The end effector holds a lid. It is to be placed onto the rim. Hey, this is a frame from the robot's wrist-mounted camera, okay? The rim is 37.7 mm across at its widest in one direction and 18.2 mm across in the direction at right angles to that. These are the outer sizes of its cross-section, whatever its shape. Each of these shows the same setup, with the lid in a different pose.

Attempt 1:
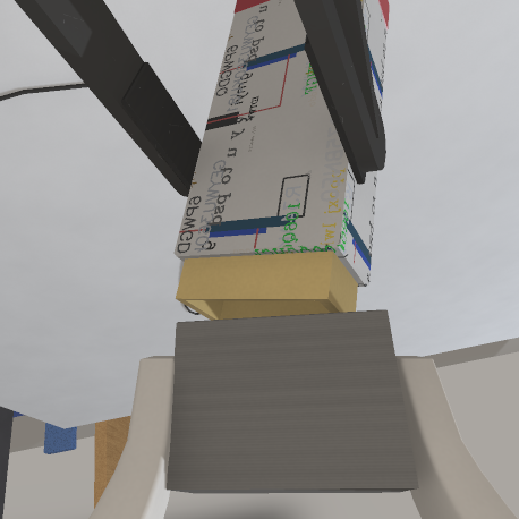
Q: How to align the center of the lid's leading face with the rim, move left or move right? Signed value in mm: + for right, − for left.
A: -5.0
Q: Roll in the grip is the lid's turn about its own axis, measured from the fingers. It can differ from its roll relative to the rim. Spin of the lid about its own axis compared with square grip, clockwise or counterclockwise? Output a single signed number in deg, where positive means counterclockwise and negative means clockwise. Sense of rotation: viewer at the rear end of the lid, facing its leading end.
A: 9
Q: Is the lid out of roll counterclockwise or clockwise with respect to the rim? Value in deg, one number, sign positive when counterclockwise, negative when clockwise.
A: -20
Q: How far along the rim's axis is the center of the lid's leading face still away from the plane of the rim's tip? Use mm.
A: 4.9 mm

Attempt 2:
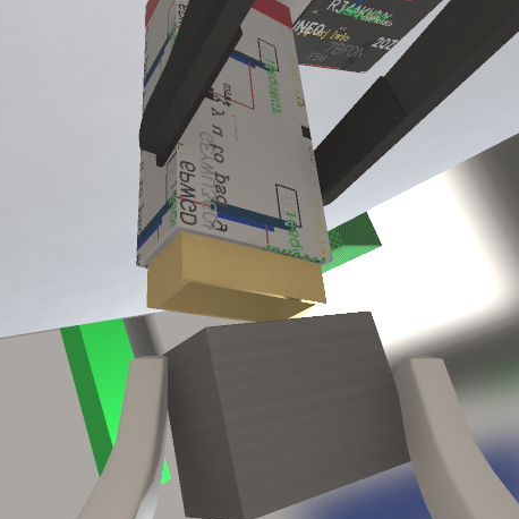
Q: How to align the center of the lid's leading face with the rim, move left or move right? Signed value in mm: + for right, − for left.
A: -5.8
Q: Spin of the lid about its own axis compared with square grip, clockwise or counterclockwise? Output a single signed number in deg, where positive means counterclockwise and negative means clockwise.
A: -29
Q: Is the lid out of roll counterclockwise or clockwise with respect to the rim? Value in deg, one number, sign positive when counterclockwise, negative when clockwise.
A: 3
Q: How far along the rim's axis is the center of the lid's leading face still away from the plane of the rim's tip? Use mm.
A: 7.6 mm

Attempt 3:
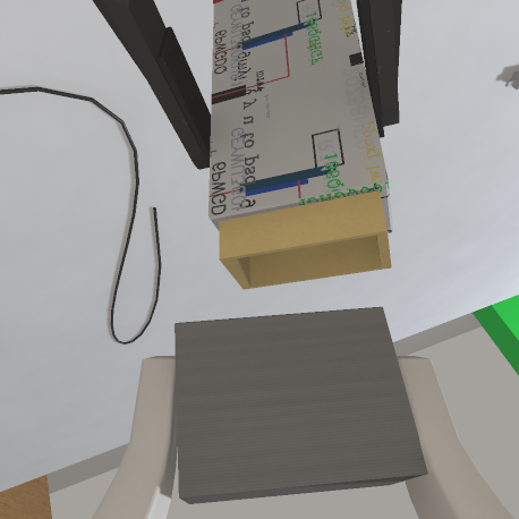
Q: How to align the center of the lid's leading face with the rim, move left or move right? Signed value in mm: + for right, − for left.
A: 8.4
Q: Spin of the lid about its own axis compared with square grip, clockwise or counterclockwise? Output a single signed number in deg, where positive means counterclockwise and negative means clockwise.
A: 0
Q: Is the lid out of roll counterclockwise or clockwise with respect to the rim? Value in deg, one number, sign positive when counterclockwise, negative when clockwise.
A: -20
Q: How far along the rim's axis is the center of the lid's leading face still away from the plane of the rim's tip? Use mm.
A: 17.3 mm

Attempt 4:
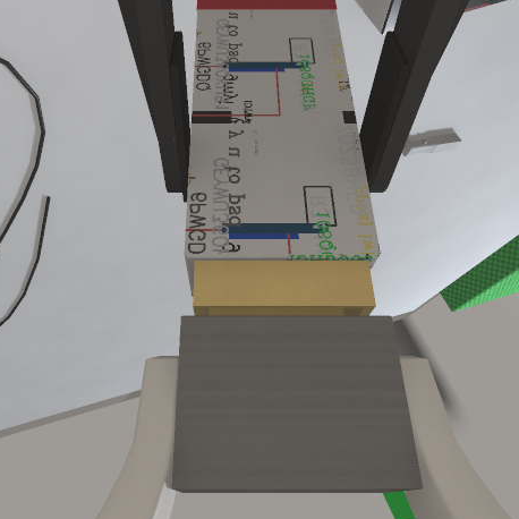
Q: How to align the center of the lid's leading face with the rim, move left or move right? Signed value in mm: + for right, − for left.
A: 0.0
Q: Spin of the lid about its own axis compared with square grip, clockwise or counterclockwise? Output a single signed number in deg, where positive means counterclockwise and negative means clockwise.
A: 0
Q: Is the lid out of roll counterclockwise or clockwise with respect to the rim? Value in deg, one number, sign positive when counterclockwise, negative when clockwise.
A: 0
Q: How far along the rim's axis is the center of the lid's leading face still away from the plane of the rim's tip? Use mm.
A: 2.9 mm

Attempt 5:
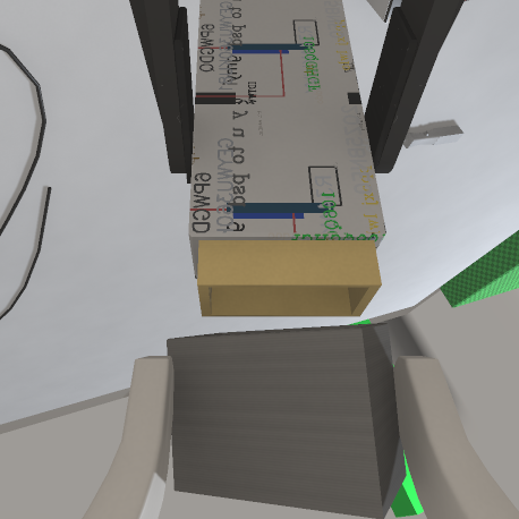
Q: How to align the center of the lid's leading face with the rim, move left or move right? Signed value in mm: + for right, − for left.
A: 2.1
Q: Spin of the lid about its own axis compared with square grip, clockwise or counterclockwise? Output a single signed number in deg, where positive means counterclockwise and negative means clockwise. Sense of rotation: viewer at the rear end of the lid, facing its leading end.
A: 30
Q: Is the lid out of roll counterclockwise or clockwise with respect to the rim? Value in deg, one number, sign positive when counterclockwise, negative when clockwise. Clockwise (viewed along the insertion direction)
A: 30
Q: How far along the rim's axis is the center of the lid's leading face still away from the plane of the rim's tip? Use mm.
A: 6.6 mm

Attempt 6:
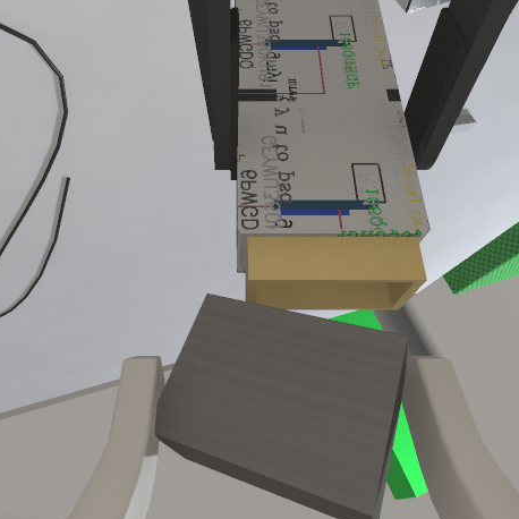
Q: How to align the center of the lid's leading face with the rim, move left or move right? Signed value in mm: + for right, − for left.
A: 6.0
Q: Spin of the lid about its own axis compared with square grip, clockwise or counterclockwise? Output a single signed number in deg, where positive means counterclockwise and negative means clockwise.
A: 17
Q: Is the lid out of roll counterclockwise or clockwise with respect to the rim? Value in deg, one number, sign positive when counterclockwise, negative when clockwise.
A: 17
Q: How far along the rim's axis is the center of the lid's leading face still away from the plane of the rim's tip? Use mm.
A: 9.4 mm

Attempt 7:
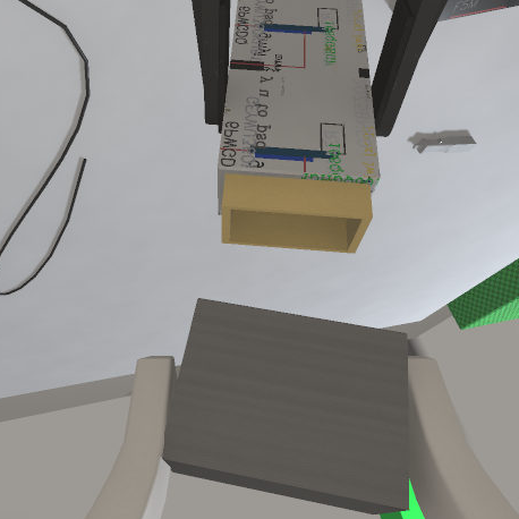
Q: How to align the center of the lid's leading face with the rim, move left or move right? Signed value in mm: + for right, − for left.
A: -0.8
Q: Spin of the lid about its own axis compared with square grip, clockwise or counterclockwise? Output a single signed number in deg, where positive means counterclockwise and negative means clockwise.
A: 0
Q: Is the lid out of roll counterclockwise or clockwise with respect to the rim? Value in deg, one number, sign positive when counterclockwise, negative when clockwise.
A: 1
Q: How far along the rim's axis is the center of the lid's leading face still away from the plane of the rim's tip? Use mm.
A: 31.4 mm

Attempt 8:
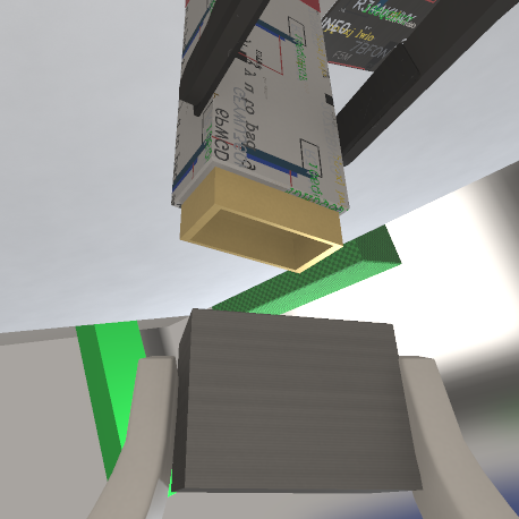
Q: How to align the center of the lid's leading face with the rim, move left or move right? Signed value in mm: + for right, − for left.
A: -3.1
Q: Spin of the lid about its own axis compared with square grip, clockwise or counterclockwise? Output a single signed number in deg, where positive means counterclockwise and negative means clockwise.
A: -12
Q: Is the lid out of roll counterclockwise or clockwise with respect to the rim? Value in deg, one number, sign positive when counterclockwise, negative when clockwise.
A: 19
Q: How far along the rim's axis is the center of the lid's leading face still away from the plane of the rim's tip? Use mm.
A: 25.2 mm
